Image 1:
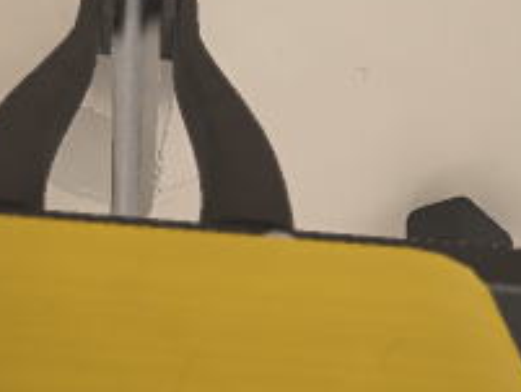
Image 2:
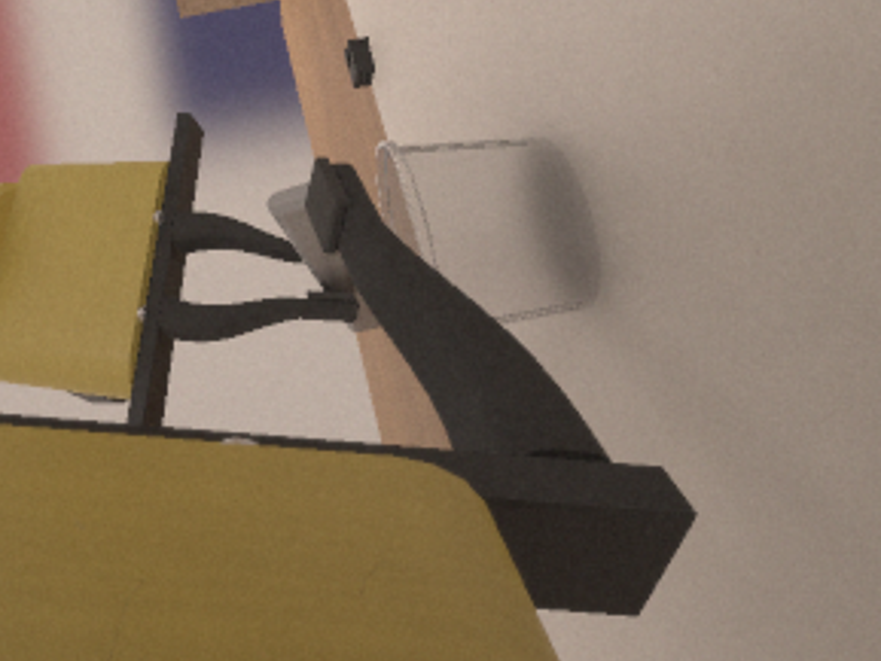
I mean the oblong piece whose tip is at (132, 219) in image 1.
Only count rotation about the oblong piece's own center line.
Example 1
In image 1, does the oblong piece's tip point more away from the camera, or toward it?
away
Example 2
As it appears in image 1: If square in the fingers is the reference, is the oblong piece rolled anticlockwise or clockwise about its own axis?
clockwise
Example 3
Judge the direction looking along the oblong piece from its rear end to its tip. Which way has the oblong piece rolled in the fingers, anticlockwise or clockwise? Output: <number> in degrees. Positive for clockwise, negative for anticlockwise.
18
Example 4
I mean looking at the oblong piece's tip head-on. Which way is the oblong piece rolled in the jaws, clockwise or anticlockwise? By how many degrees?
18° anticlockwise
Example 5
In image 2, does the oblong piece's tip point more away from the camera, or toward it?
toward
